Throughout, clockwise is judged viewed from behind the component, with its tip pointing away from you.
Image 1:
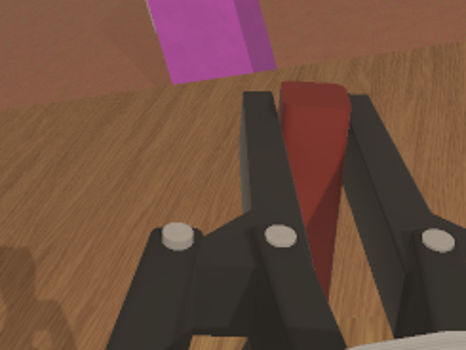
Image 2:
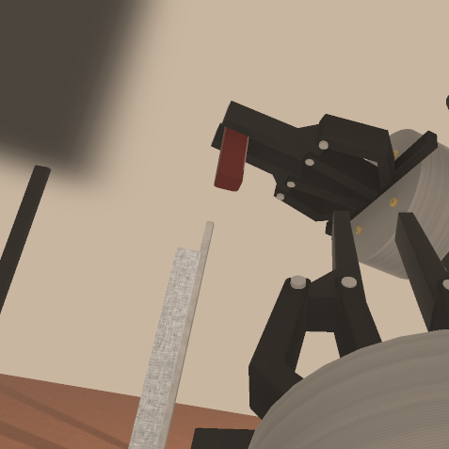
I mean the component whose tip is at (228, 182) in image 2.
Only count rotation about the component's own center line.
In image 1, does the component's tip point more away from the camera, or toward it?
Away

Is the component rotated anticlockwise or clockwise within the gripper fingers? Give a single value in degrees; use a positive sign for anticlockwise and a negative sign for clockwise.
-5
